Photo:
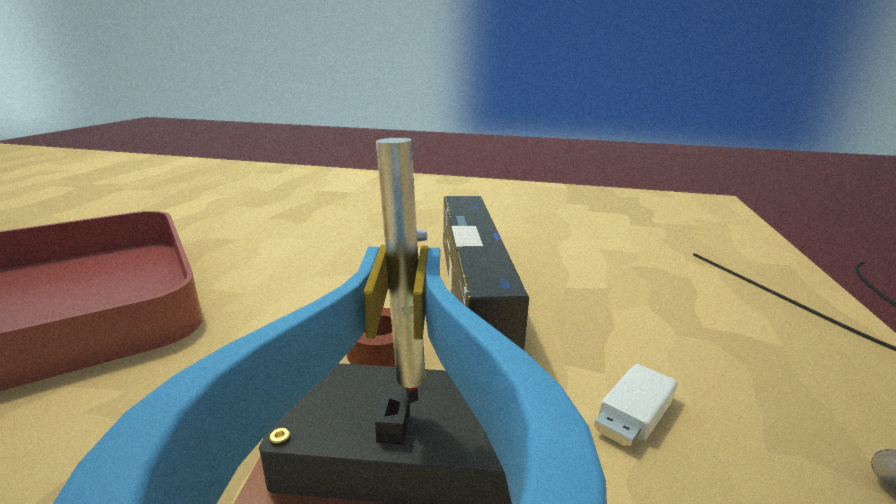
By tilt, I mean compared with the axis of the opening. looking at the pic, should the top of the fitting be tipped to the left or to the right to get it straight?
right
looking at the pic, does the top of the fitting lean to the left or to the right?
left
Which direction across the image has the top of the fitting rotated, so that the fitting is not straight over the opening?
Left
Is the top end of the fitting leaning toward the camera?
No
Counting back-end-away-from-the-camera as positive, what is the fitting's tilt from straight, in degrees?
3.0 degrees
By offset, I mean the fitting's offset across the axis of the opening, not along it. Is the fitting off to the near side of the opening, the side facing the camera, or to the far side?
far
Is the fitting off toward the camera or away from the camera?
away from the camera
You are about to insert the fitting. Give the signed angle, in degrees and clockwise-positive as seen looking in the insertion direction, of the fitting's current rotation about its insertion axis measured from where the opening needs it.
-19.2°
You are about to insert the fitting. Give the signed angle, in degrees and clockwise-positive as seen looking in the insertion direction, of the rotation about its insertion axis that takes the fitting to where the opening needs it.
+19.2°
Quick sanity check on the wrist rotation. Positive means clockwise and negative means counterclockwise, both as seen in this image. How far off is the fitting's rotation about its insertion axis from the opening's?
-19.2°
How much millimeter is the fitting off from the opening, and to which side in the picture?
6.2 mm to the right
